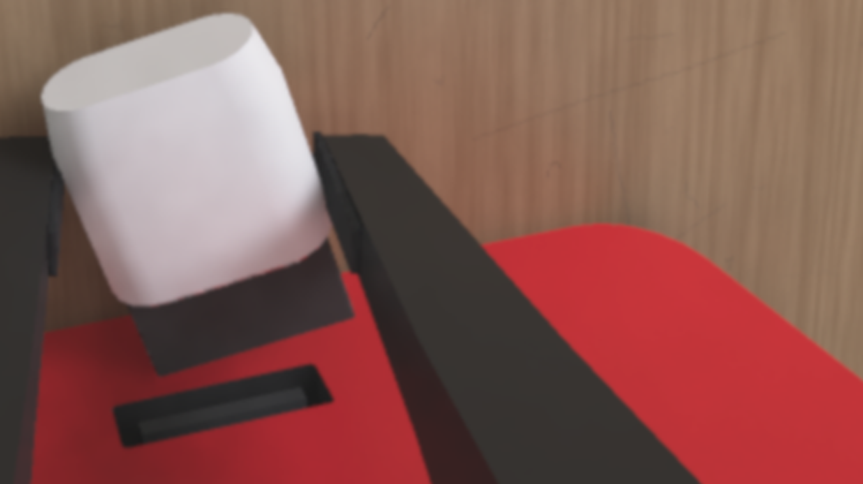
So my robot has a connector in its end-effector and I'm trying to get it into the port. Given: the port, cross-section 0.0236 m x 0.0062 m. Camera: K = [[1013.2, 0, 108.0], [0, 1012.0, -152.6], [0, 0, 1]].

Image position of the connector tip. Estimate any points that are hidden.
x=252, y=330
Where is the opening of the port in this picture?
x=222, y=404
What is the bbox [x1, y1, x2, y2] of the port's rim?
[110, 362, 336, 449]
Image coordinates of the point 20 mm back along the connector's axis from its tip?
x=196, y=188
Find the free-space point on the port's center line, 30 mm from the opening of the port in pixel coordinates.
x=206, y=154
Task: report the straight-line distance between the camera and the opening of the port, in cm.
12.6 cm
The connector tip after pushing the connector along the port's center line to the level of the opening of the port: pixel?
x=254, y=362
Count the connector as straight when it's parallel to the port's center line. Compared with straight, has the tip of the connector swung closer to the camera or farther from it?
farther
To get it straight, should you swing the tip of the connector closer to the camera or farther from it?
closer
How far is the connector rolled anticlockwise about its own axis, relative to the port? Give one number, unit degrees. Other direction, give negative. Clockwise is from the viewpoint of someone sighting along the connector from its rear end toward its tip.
-11
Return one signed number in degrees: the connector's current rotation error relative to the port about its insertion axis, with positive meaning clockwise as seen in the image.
11
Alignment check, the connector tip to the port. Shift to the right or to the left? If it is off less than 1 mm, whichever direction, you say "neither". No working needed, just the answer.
left
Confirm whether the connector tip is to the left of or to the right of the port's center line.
right
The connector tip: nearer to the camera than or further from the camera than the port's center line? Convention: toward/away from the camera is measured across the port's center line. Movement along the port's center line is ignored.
further
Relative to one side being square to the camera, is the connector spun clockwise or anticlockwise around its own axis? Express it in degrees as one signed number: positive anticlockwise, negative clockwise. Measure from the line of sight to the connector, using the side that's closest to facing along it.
-8
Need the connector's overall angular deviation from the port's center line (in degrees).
16
